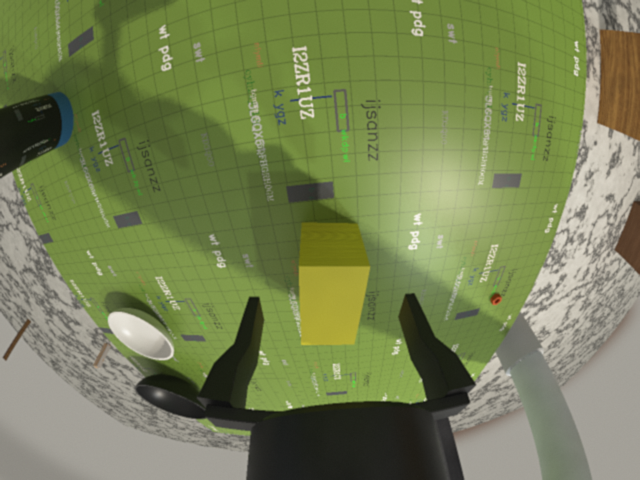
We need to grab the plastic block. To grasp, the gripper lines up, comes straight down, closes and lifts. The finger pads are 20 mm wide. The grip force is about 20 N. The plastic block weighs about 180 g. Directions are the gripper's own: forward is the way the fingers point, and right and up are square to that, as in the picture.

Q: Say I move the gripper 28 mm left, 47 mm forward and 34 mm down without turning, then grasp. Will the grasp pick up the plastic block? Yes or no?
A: No

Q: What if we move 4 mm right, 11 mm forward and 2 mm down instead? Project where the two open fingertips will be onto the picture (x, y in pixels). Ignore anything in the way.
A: (272, 297) and (403, 294)

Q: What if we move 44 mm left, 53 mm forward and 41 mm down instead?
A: (226, 292) and (320, 293)
